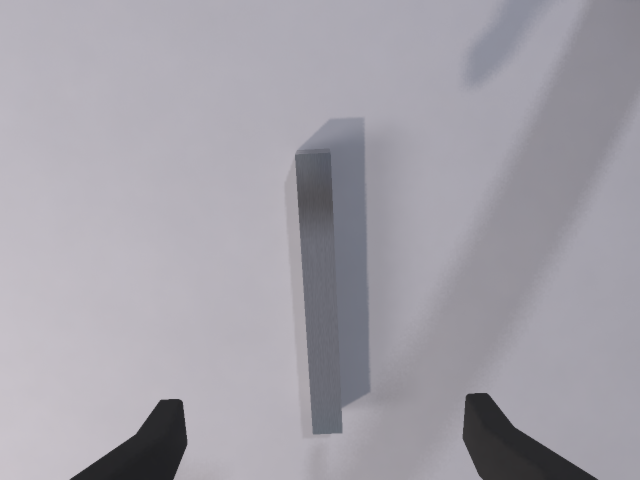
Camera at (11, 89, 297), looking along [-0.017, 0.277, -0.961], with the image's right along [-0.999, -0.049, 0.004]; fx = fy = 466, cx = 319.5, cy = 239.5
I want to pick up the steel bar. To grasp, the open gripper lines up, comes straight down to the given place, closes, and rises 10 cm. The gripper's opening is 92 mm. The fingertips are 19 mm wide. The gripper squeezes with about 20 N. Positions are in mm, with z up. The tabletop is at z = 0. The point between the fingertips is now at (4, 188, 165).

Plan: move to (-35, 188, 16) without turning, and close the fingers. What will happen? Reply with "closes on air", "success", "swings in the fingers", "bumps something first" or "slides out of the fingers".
bumps something first

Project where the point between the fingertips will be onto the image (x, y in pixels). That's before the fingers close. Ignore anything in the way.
(383, 270)

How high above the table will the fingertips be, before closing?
16 mm

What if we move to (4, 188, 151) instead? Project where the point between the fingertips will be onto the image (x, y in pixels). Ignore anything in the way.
(324, 395)

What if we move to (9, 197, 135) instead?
(310, 387)

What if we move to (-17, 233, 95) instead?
(360, 406)

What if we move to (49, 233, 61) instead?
(239, 365)

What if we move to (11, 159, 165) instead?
(307, 339)

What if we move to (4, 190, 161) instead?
(324, 414)

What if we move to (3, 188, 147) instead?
(328, 388)
